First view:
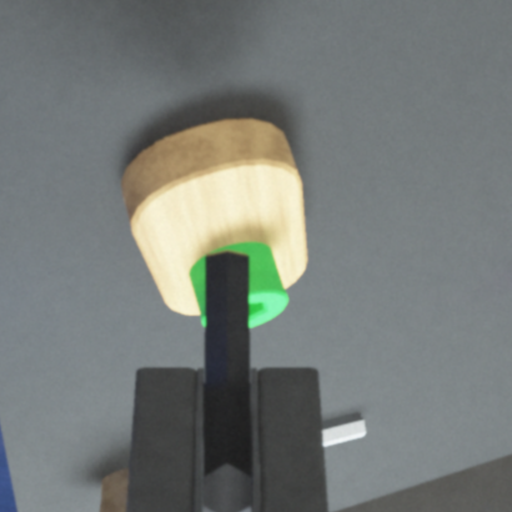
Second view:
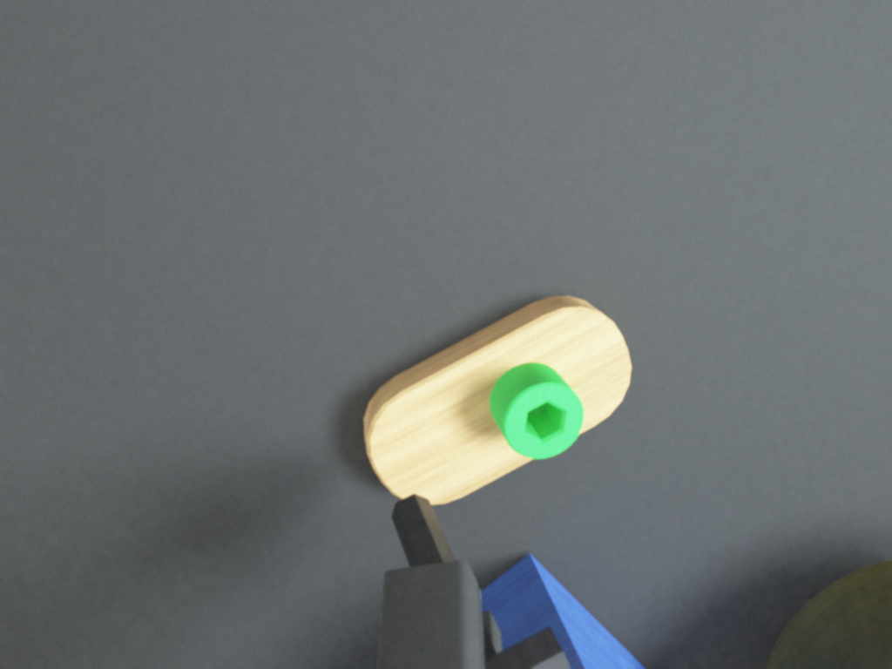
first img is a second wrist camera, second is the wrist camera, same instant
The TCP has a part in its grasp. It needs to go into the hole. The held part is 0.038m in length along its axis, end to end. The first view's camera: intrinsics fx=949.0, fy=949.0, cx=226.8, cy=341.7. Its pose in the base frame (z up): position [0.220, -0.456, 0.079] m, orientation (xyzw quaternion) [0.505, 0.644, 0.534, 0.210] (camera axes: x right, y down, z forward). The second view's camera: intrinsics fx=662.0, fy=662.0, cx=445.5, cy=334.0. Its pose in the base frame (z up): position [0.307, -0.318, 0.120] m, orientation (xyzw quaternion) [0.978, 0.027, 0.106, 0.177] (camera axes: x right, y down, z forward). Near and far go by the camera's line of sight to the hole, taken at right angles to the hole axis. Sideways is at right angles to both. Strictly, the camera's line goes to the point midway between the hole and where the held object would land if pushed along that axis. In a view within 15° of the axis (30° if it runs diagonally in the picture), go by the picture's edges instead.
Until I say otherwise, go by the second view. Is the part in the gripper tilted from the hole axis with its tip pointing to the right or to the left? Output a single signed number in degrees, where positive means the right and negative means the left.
-3.3
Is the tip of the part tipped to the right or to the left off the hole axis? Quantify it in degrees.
3.3° left
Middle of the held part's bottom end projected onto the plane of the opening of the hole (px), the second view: [407, 499]
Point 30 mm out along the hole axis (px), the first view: [296, 475]
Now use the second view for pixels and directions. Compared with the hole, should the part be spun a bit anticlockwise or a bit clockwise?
anticlockwise
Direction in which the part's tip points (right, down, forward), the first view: [0.00, -0.96, 0.29]
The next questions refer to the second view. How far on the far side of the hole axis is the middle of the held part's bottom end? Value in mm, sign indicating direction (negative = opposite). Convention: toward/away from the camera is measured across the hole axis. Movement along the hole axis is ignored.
3
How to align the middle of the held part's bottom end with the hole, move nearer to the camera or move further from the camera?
Nearer
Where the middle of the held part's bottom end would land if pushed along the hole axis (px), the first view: [223, 245]
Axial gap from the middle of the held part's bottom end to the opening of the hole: 2 mm
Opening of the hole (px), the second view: [544, 422]
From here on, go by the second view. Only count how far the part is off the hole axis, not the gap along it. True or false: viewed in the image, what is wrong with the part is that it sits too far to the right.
False
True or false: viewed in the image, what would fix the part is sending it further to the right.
True
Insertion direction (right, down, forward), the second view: [-0.20, -0.35, 0.91]
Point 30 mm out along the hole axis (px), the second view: [615, 522]
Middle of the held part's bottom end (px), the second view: [409, 506]
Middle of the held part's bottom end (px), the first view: [227, 257]
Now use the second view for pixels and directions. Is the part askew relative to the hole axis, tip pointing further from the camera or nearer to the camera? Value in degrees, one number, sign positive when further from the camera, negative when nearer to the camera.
-15.7
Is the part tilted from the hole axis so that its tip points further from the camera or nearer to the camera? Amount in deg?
15.7° nearer
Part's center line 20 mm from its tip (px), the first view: [227, 390]
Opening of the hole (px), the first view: [245, 313]
